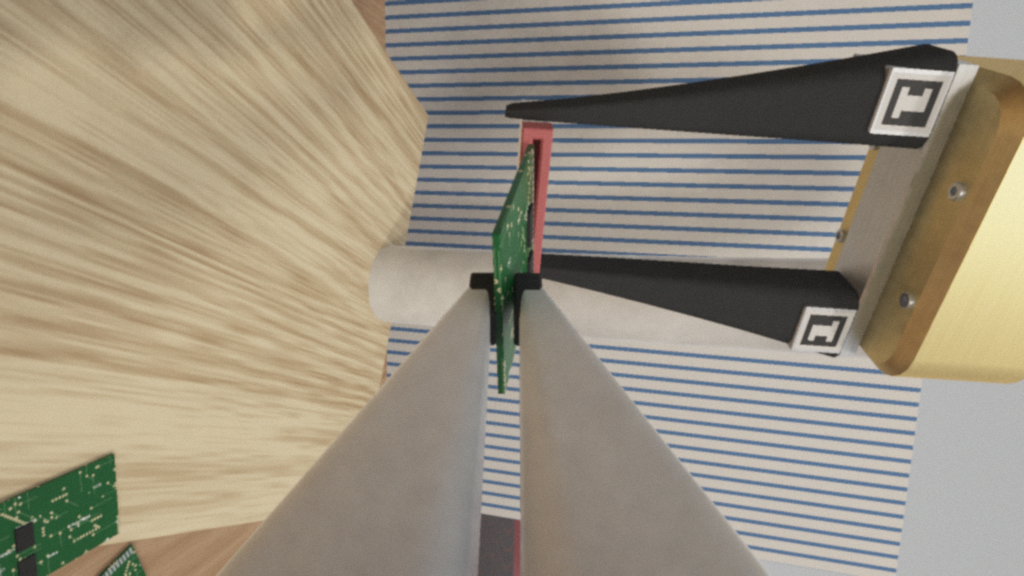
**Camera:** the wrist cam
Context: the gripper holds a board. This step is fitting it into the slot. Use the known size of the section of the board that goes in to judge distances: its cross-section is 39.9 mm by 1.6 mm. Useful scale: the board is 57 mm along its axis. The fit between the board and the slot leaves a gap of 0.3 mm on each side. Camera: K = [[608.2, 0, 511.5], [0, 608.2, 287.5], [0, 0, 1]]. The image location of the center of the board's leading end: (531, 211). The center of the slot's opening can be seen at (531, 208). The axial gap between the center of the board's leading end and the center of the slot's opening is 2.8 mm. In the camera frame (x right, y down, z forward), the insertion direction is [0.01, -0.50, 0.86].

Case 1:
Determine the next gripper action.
Swing the board's tail end 8° right, pivoting on its leading end. Roll it 5° clockwise, as seen from its tail end. Then slide it straight in.

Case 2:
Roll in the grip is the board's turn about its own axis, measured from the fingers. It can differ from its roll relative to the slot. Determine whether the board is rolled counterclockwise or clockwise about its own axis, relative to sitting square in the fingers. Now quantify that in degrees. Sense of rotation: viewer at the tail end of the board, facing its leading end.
1° counterclockwise

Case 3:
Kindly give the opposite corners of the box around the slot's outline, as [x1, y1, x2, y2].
[522, 139, 541, 269]

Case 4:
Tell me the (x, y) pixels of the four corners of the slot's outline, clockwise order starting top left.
(532, 139), (541, 140), (529, 269), (522, 269)

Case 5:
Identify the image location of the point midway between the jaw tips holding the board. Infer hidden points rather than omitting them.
(506, 286)

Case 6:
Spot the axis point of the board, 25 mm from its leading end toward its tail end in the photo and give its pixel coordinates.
(519, 251)

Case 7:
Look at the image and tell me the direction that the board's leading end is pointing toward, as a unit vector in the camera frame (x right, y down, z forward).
[0.15, -0.51, 0.85]

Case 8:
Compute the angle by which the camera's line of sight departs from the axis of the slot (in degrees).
23

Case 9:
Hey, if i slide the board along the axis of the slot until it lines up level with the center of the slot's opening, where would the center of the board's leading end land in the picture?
(531, 208)

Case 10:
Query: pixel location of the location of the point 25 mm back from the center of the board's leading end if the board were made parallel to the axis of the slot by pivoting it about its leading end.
(533, 251)
